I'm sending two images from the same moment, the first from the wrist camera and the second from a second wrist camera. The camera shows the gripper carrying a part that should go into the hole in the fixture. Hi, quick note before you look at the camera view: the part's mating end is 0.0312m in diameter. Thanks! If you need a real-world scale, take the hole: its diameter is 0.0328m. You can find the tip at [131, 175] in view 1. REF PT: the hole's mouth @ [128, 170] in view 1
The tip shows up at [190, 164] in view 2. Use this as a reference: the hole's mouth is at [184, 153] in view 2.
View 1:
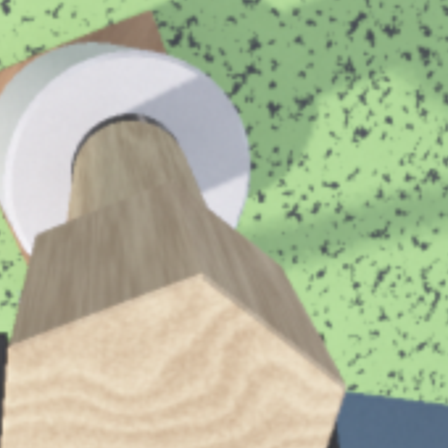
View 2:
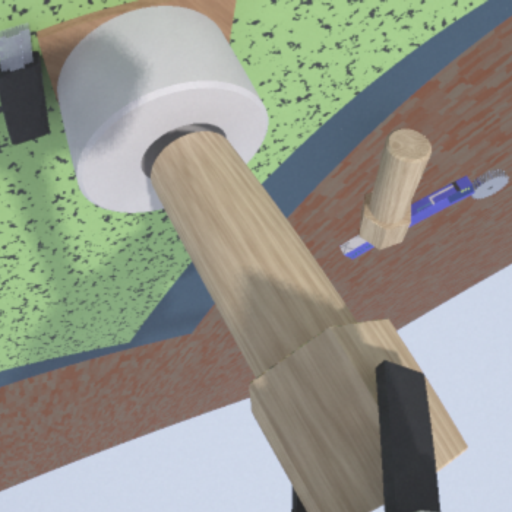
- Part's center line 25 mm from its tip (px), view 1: [134, 201]
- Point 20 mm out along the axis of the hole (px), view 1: [150, 186]
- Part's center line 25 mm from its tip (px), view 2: [217, 205]
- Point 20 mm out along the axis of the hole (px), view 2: [201, 194]
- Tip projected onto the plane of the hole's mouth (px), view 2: [185, 151]
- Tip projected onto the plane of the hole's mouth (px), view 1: [124, 170]
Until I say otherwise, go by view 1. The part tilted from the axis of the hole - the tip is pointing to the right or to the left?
Right
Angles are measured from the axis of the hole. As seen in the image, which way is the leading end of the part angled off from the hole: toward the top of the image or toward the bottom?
top
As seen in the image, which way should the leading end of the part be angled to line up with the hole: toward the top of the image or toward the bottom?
bottom
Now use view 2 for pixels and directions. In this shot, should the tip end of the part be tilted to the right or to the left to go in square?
It should be tilted to the right.
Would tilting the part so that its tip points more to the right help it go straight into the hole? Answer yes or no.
yes
